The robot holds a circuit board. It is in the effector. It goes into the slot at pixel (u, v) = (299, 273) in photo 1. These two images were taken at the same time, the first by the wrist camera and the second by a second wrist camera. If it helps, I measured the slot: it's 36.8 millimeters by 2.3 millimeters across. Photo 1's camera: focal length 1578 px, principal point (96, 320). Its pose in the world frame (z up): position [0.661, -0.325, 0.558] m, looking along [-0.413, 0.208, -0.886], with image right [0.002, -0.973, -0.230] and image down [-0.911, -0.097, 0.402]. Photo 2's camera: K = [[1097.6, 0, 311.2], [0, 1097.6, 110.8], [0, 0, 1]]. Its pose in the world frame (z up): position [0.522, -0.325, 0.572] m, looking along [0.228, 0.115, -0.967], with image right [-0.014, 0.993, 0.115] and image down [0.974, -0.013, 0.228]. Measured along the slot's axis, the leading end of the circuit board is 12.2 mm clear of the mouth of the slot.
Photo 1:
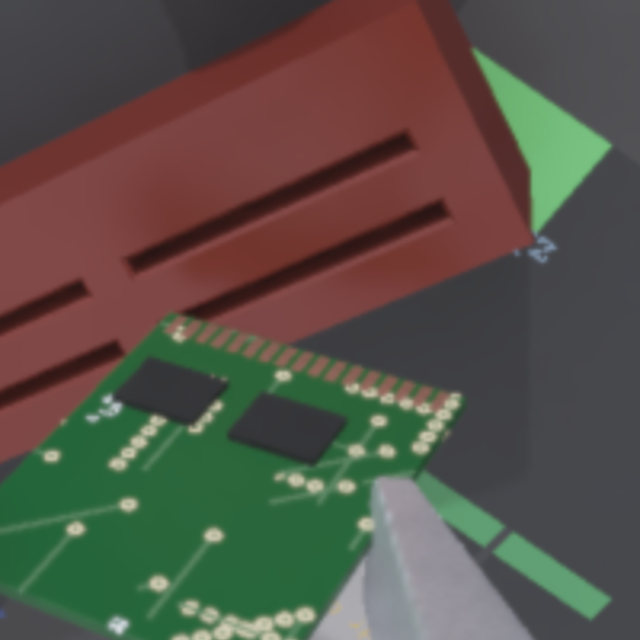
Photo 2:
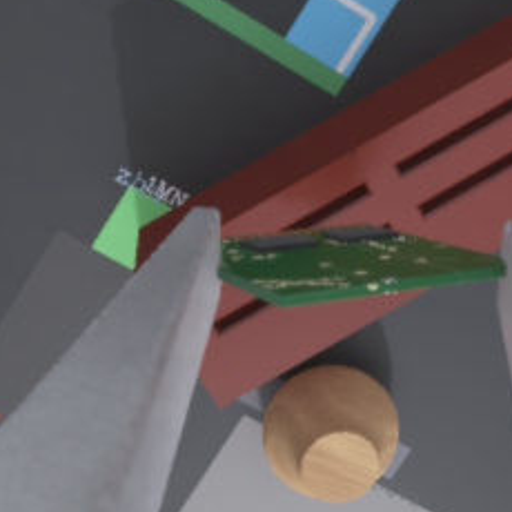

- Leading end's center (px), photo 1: (311, 357)
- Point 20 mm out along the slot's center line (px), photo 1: (277, 344)
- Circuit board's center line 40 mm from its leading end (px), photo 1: (127, 580)
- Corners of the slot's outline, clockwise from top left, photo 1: (160, 323), (440, 202), (449, 219), (169, 339)
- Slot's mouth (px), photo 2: (278, 239)
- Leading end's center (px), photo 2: (267, 237)
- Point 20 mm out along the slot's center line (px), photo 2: (289, 281)
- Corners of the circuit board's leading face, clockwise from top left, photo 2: (163, 243), (362, 222), (362, 231), (164, 253)
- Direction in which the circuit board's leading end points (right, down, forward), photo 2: [-0.43, -0.03, 0.90]
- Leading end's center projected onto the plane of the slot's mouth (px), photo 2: (262, 214)
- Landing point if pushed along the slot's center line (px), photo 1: (322, 313)
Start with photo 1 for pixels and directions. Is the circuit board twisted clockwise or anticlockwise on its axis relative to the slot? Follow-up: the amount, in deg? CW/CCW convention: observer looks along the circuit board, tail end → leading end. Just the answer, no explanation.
Clockwise, 30°
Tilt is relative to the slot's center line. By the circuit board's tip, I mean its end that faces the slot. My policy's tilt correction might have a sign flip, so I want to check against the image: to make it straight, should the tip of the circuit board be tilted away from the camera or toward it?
The tip should be tilted away from the camera.
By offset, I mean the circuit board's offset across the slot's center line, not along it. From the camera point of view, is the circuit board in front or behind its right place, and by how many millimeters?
Behind, 4.2 mm
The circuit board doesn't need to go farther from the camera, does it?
No, it doesn't.
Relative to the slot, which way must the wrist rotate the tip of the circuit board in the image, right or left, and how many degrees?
Left, 16 degrees
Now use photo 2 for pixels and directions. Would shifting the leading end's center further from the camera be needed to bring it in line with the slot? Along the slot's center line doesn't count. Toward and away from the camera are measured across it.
Yes
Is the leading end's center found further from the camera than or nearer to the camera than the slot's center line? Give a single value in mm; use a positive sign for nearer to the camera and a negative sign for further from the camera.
5.4
